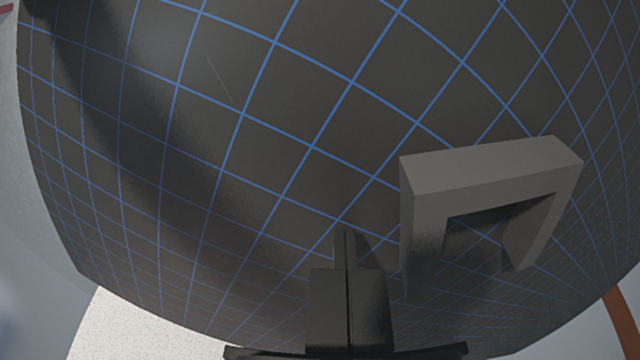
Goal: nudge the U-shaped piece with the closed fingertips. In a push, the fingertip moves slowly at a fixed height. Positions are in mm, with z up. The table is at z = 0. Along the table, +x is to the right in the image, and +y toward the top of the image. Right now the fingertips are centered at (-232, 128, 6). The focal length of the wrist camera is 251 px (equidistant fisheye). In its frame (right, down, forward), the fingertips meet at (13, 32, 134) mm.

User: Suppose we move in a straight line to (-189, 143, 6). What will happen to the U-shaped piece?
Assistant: It slides along with almost no turn.

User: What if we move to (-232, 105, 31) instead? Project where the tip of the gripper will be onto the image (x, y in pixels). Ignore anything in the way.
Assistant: (342, 298)
